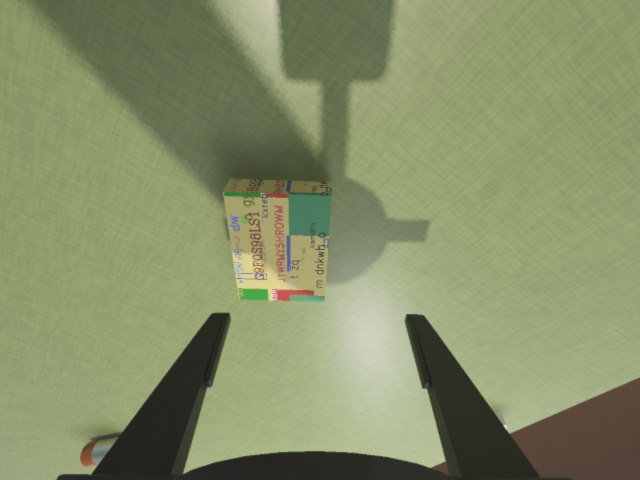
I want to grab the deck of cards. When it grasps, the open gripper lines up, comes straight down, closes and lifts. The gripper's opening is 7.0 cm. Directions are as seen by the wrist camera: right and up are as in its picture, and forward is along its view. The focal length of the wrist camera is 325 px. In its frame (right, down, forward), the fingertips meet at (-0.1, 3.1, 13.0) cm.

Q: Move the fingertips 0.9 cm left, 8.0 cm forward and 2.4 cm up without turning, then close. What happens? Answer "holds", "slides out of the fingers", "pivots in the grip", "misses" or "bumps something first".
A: bumps something first

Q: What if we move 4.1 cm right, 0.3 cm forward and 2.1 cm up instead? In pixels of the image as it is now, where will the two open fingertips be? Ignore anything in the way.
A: (333, 263) and (502, 265)

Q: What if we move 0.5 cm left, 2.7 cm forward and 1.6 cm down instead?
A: (235, 334) and (379, 336)

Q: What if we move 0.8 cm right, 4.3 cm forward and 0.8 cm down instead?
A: (268, 311) and (399, 312)

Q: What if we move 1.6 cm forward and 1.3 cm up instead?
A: (240, 278) and (395, 280)
